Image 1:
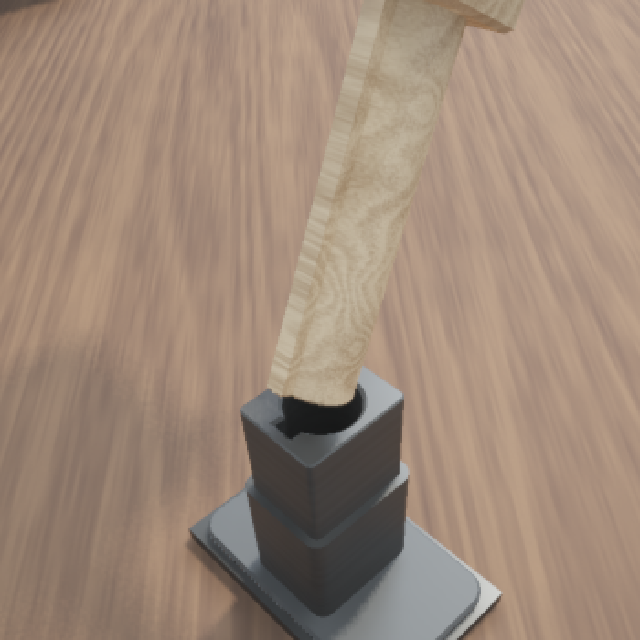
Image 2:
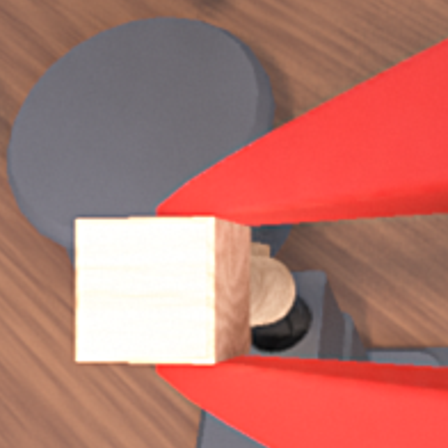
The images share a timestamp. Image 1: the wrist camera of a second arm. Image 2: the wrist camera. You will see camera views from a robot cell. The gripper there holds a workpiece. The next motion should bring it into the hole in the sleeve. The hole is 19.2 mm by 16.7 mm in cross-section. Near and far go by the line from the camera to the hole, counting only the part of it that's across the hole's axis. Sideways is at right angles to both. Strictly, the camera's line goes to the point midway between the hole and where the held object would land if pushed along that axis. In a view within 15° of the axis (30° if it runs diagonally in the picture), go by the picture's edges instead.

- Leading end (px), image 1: [312, 388]
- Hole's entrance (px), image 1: [322, 401]
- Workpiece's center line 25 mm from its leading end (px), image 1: [347, 262]
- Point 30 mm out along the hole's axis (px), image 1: [314, 282]
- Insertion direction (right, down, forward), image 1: [0.02, 0.65, 0.76]
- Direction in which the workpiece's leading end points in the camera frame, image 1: [-0.27, 0.87, 0.41]
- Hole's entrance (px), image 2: [275, 319]
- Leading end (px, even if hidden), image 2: [262, 290]
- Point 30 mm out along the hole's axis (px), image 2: [242, 256]
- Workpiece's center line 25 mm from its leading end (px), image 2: [239, 290]
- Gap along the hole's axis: 7.9 mm
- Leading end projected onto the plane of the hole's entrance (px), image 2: [270, 306]
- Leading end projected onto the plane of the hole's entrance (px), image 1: [314, 416]
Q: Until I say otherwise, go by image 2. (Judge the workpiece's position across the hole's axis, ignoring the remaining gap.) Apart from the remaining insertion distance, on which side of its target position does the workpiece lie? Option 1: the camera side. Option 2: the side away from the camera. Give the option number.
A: 2
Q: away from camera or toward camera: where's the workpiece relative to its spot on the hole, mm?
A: away from camera, 4.1 mm
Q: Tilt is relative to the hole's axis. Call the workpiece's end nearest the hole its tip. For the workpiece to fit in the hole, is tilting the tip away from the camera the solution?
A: No
